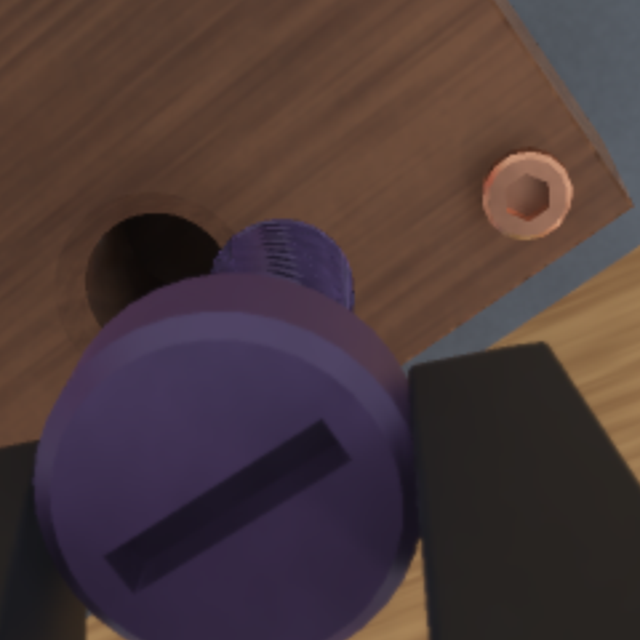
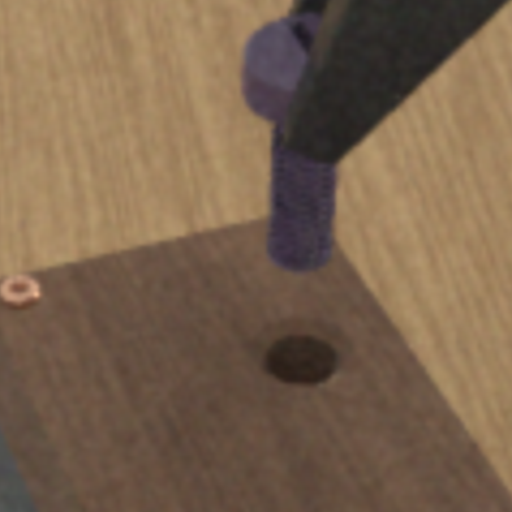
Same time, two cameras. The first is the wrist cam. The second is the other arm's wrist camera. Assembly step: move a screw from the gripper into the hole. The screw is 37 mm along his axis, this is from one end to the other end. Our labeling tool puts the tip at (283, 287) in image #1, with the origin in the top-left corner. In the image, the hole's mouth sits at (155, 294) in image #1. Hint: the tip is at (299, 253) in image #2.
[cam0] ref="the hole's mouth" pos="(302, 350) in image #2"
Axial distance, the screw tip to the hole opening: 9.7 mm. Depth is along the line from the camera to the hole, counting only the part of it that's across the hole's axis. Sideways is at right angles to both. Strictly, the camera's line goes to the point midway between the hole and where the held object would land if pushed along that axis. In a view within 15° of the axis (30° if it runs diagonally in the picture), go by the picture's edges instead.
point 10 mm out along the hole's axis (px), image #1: (134, 336)
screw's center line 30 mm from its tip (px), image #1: (239, 454)
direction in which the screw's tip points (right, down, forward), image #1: [0.10, -0.44, 0.89]
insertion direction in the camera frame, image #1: [0.10, -0.44, 0.89]
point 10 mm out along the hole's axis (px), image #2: (305, 299)
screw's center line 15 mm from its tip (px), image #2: (303, 173)
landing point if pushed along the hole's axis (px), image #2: (296, 302)
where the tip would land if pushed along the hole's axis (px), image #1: (293, 249)

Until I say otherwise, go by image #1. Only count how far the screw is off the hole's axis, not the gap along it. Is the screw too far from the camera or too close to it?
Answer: Too close to the camera, by 7 mm.

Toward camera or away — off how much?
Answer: 7 mm toward the camera.

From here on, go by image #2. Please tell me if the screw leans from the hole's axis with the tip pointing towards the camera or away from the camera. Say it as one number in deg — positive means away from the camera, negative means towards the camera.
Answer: 0
